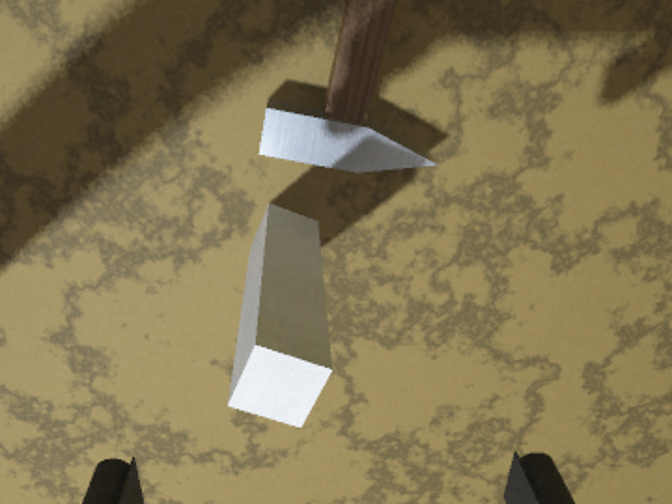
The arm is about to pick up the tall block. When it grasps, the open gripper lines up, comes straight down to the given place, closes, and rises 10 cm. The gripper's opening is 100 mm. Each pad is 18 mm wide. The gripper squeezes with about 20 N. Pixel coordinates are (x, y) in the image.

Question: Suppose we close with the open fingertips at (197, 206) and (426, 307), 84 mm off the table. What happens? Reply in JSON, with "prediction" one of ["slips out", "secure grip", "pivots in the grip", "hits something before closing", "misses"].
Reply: {"prediction": "misses"}
